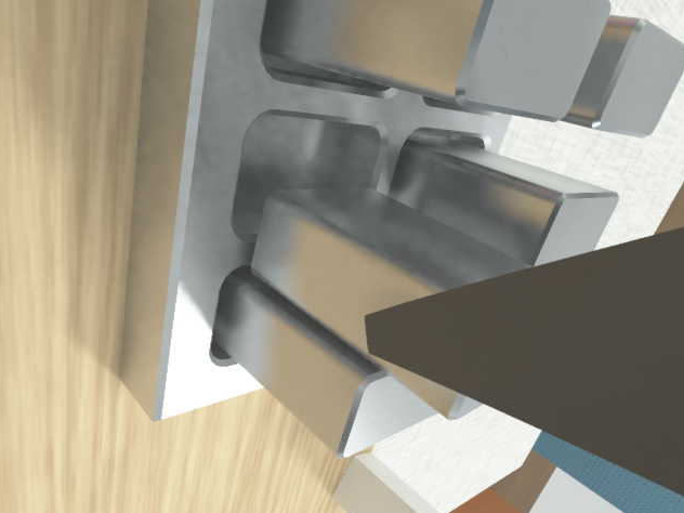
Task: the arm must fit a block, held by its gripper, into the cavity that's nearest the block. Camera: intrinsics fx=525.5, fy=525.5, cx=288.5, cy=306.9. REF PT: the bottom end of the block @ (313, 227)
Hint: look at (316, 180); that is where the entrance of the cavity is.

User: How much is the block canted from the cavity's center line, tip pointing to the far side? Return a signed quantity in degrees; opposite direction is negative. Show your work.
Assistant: If it were straight, the block would be seen about 49° from end-on
It's seen about 52° from end-on
Its back end leans 52 - 49 = 3° to the far side, so its tip points to the near side
Final answer: -3
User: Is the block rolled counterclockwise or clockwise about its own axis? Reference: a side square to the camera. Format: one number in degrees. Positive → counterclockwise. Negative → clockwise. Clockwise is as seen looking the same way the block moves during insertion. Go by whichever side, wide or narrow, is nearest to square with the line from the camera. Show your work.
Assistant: Across its tip, its midline runs from (304, 262) to (323, 191)
Square to the camera, that would run from (294, 260) to (333, 194)
So it's rolled about 24° counterclockwise
Final answer: 24
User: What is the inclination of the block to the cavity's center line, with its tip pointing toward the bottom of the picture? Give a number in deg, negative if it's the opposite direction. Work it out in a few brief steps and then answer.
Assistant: Tip at (313, 227)
30 mm back along its center line: (408, 284)
If it were straight, that would be at (407, 280)
The difference has a component of 3.3 px toward the bottom of the picture
At about 4.79 px/mm, that's 3.3 / 4.79 = 0.7 mm
Its back end leans asin(0.7 / 30) = 1° that way, so its tip points toward the top of the picture
Final answer: -1
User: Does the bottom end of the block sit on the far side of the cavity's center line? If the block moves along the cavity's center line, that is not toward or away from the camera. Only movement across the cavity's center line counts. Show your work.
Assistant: Tip at (313, 227), cavity at (316, 180)
Gap along the axis ≈ 1.2 mm
Pushed straight in, it lands at (310, 226)
Its miss has a component of 15.7 px to the far side
Scale that way ≈ 2.82 px/mm
Offset = 15.7 / 2.82 = 5.6 mm
Final answer: Yes
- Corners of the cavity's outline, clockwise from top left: (253, 113), (390, 128), (362, 228), (232, 238)
